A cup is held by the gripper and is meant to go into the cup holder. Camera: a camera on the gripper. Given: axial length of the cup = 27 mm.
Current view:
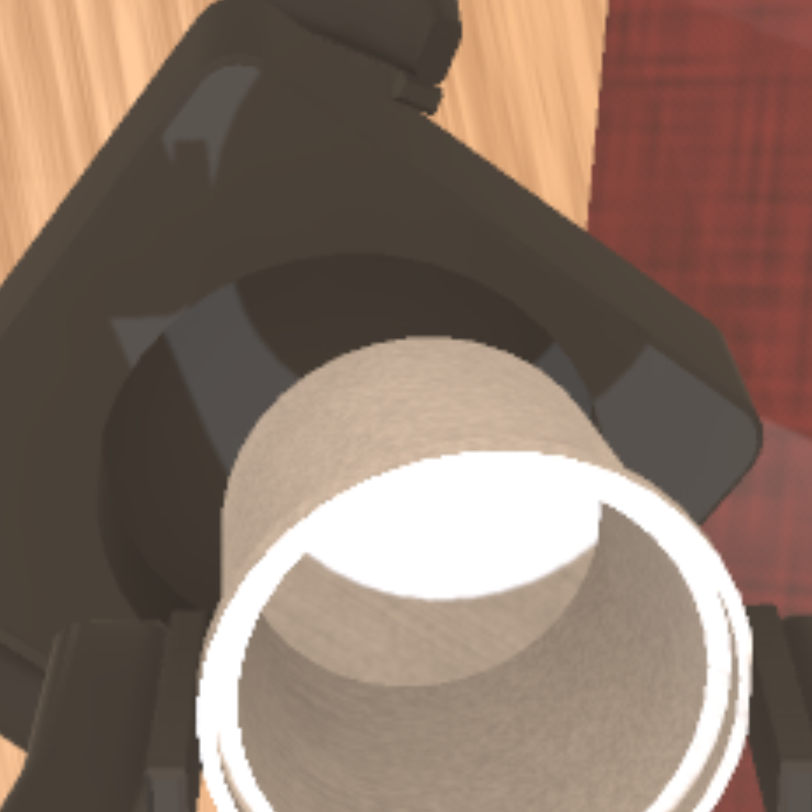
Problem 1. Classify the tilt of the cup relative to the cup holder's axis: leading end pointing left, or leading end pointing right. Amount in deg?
left, 5°
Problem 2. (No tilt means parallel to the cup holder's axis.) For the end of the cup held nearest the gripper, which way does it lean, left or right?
right
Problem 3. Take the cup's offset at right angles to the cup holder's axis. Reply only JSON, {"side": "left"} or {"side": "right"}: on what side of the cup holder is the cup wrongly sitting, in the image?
{"side": "right"}
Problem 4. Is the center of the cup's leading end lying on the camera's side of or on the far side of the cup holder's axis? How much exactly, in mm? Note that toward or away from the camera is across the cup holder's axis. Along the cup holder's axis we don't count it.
camera's side, 5.4 mm
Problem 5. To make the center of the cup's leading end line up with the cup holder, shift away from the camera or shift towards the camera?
away
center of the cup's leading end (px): (418, 520)
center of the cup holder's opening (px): (353, 495)
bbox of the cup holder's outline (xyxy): [95, 253, 608, 717]
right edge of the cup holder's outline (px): (607, 469)
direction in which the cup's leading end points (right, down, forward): [-0.15, -0.42, 0.89]
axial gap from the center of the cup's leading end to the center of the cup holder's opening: 16.4 mm
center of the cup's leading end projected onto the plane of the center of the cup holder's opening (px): (406, 425)
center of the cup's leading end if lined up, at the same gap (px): (361, 594)
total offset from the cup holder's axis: 7.0 mm
